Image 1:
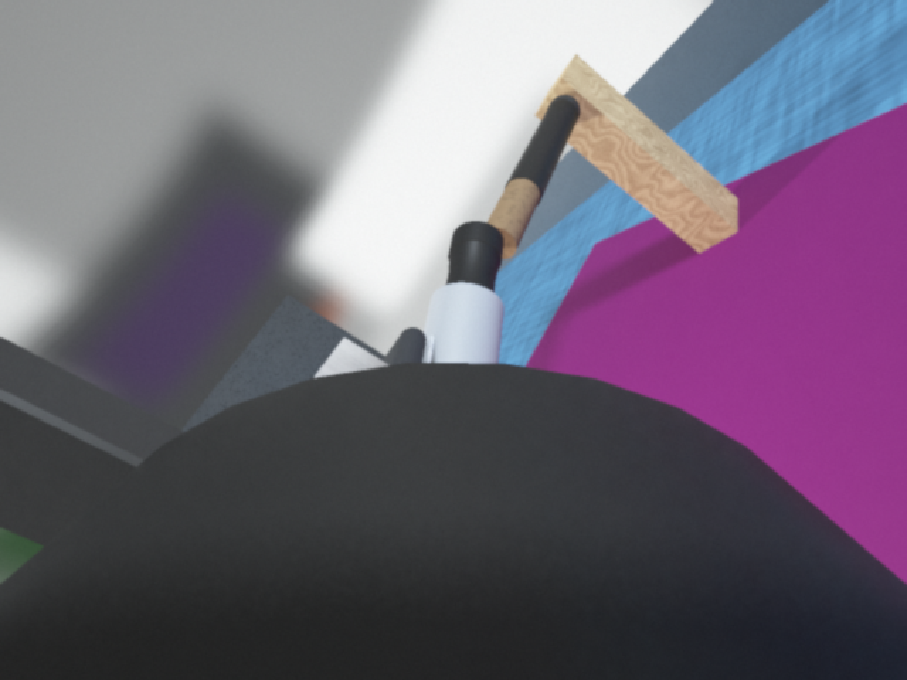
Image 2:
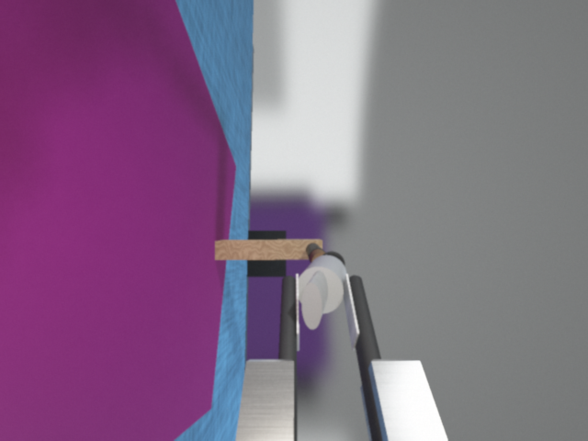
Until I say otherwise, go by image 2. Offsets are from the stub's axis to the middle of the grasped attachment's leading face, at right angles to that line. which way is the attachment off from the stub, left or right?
right
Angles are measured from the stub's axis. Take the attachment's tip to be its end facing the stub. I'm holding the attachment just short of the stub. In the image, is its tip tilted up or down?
Up
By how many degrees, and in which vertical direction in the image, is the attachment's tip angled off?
4° up
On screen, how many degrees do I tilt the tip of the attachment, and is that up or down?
4°, down
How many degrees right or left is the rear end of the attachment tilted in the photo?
13° left.
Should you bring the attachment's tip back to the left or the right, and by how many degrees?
The left, 13°
